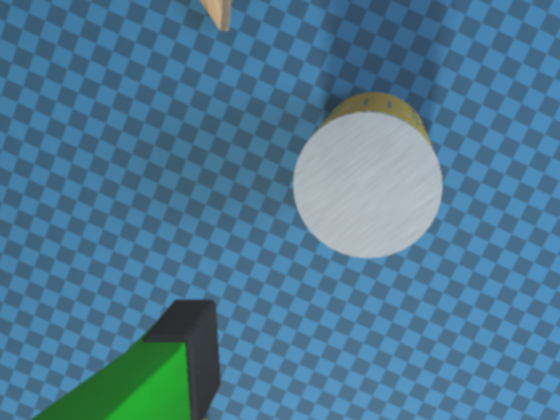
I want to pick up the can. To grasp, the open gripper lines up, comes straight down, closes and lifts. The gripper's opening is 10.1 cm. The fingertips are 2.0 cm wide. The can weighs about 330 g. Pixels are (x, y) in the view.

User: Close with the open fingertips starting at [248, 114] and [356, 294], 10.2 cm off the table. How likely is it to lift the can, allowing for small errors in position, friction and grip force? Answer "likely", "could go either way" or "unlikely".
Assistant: unlikely
